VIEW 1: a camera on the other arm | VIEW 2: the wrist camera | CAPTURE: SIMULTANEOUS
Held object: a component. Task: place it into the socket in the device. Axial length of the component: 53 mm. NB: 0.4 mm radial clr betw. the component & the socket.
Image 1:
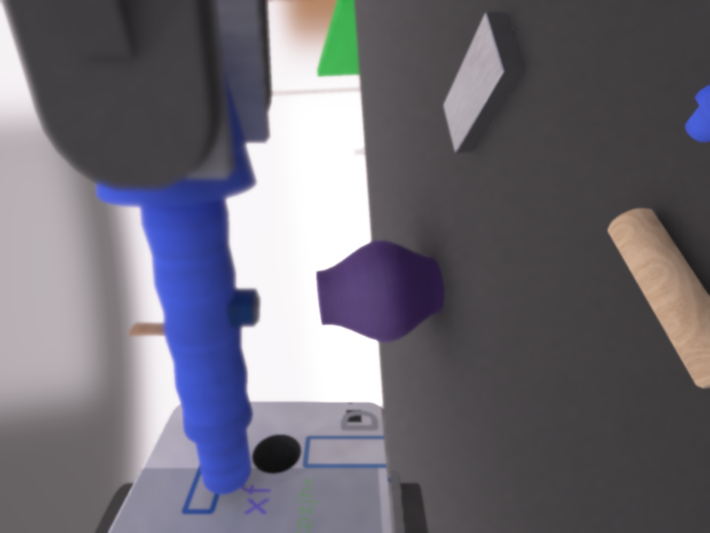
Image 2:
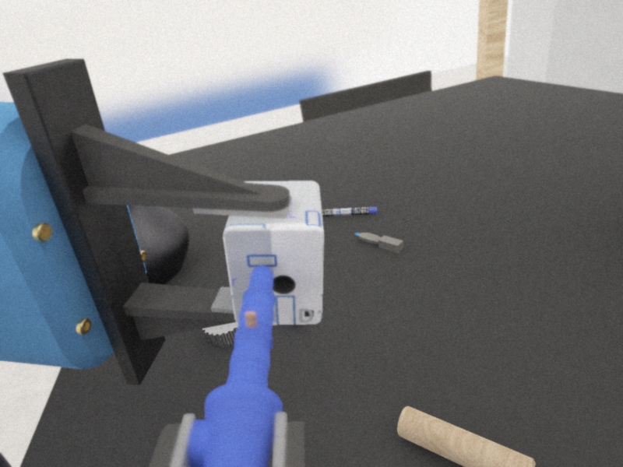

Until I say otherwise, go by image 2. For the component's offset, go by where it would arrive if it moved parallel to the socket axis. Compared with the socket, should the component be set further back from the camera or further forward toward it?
Further back

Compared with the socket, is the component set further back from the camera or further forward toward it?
Further forward

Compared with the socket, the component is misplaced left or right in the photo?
Left
